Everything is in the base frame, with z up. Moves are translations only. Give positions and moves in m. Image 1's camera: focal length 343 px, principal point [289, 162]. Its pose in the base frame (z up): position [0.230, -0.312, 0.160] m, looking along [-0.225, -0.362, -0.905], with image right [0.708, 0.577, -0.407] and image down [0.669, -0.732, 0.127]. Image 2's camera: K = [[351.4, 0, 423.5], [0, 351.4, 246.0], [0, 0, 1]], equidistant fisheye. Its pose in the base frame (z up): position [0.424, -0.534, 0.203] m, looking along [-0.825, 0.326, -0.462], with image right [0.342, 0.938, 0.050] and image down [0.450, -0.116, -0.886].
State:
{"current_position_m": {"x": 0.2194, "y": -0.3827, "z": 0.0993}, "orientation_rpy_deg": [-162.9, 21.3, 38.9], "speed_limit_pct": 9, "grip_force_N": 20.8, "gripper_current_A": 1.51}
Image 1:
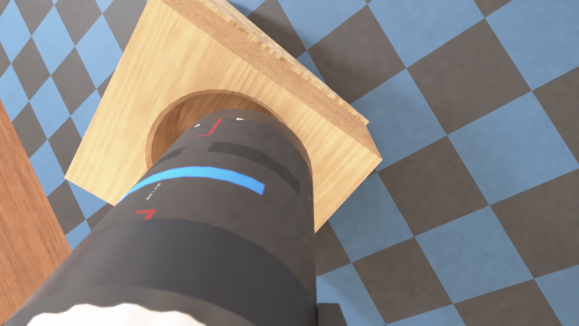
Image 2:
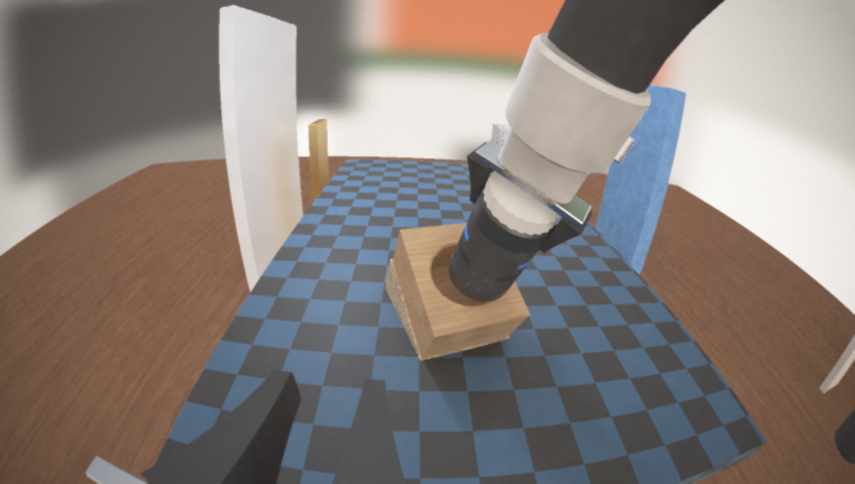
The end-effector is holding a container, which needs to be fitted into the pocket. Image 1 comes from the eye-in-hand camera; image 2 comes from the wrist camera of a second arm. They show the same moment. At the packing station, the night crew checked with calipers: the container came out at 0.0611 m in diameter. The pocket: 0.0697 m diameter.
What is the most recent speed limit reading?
9%
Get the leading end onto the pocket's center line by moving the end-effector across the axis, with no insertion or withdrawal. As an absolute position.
{"x": 0.2121, "y": -0.3899, "z": 0.1029}
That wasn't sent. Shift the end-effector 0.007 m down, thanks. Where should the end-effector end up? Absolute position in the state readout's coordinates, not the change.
{"x": 0.2194, "y": -0.3827, "z": 0.0923}
